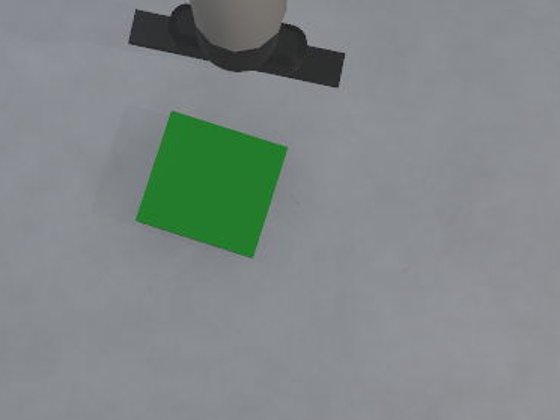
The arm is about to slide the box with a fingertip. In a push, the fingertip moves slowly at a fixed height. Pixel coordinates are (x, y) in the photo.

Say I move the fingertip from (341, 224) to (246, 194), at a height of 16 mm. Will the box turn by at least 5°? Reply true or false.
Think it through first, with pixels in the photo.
In the photo, it goes mostly left.
The center of mass is at (212, 185).
The push's line passes through the center of mass.
Pushing left, through the center of mass, slides it with almost no turn.
Answer: false
